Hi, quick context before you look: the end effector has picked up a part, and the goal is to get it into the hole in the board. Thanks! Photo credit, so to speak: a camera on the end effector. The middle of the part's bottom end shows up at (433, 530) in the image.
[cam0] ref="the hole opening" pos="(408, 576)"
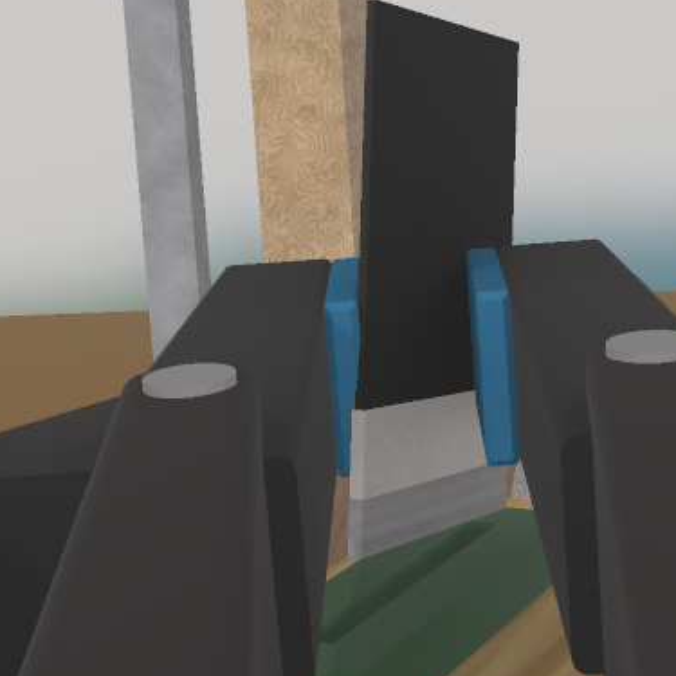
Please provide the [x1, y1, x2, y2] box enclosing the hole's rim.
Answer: [308, 522, 492, 642]

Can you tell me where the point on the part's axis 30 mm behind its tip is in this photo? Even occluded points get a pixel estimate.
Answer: (446, 124)

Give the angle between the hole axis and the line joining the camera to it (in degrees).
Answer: 70°

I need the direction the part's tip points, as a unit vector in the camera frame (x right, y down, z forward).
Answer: [-0.03, 1.00, 0.03]

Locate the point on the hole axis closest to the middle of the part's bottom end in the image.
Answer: (406, 535)

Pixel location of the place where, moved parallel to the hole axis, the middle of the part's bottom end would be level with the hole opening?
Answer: (436, 571)

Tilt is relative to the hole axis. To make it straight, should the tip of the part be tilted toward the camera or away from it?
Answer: The tip should be tilted 8° away from the camera.

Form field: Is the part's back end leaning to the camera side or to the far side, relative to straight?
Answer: The back end leans 8° to the far side.

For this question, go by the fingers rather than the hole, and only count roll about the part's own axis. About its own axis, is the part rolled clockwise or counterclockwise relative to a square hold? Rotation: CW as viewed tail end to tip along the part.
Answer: clockwise

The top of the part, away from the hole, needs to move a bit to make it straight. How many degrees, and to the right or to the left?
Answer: 5° to the left

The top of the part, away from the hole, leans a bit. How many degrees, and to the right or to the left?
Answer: 5° to the right

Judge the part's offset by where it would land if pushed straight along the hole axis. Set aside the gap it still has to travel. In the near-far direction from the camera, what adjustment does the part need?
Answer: Move it nearer the camera.

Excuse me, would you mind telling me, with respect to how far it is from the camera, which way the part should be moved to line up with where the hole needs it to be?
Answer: Nearer the camera
